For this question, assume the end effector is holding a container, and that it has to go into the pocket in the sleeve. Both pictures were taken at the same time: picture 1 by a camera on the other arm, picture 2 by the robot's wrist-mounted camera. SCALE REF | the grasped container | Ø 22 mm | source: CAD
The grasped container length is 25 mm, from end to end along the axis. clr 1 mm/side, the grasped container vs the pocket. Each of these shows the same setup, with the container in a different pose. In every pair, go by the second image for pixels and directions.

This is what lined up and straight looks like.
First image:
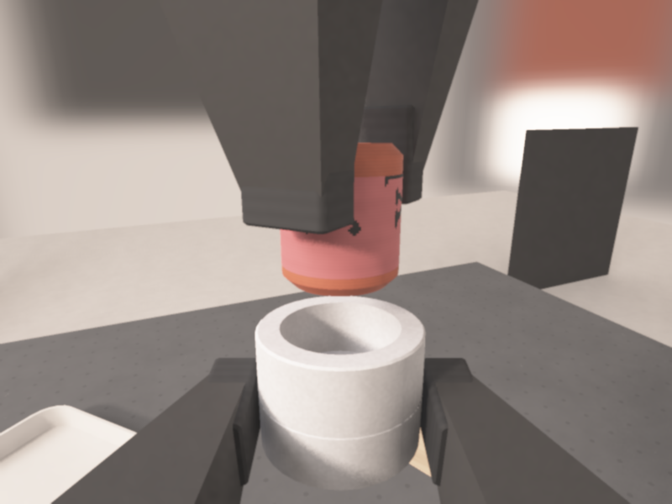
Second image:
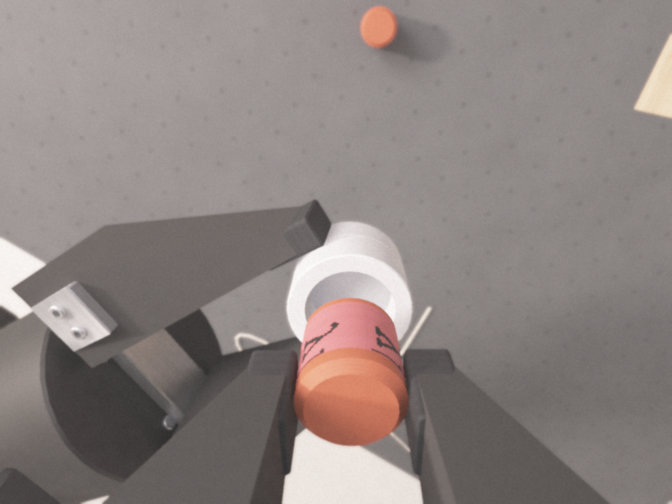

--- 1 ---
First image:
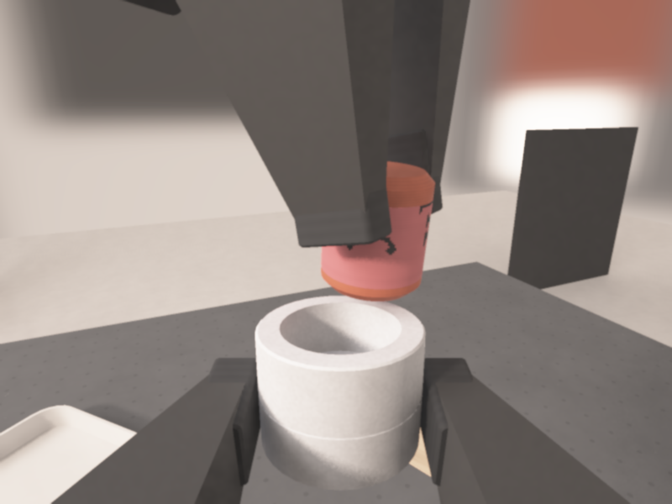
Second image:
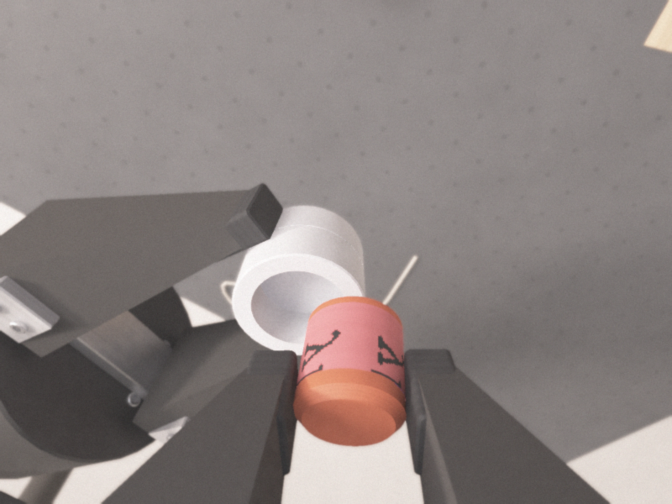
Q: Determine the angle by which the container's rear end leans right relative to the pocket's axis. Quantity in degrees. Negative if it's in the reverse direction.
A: -4

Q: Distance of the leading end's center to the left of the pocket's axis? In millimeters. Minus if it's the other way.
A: -13.7

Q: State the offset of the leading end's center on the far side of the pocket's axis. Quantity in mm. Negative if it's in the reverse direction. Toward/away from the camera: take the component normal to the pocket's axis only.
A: -1.2

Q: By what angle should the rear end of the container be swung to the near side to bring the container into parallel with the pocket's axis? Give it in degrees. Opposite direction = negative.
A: 7

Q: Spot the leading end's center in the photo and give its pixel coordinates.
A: (355, 322)
